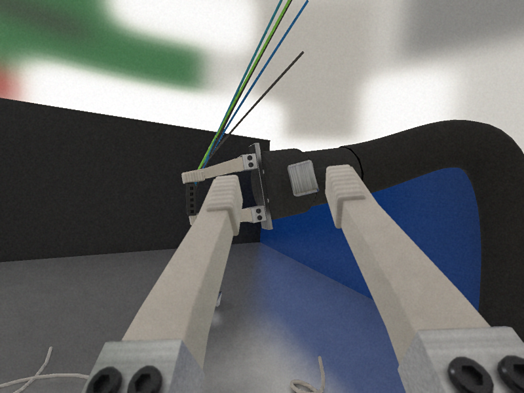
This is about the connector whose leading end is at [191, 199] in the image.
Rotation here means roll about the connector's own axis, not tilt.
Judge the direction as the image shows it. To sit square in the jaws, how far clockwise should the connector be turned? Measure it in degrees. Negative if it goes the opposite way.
-8

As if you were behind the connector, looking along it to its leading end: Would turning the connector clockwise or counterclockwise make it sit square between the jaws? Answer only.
clockwise

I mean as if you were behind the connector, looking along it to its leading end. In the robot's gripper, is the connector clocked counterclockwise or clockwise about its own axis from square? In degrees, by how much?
counterclockwise, 8 degrees

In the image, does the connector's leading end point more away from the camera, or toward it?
toward
